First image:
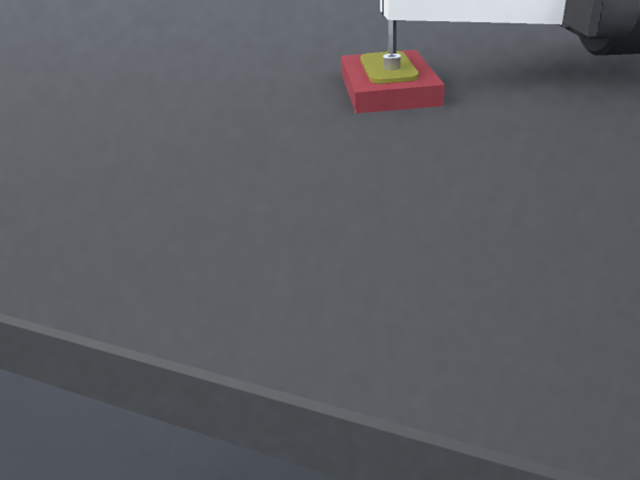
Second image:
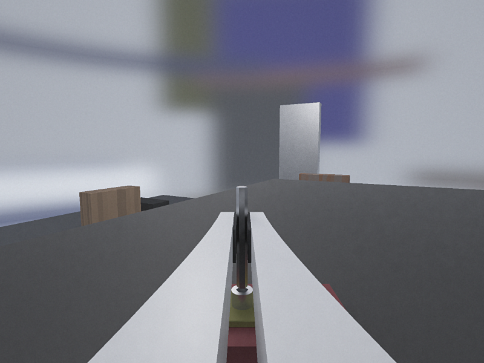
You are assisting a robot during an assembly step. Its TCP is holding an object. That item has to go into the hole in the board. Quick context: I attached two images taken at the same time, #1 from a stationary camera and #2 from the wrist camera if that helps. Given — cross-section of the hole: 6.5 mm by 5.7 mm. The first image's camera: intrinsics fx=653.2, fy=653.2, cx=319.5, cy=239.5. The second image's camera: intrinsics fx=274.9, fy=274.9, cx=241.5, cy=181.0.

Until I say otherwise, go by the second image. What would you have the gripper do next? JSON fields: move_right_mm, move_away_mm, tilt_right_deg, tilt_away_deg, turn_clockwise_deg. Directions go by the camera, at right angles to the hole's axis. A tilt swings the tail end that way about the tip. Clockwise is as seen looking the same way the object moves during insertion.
{"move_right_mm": 0.0, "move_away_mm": 0.2, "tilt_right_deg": 0, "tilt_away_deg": 0, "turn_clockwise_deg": 0}
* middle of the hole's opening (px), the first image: (392, 55)
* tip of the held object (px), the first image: (392, 53)
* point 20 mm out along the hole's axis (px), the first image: (391, 24)
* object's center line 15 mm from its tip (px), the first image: (392, 29)
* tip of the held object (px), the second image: (242, 286)
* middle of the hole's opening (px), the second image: (242, 289)
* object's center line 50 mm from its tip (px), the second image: (241, 191)
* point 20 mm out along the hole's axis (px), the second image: (242, 252)
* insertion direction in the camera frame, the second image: [0.00, 0.99, 0.12]
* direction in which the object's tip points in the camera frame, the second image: [0.00, 0.99, 0.12]
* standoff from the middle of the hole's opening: 1.6 mm
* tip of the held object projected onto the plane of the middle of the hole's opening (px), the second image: (242, 289)
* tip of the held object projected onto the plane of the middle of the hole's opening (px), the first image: (392, 55)
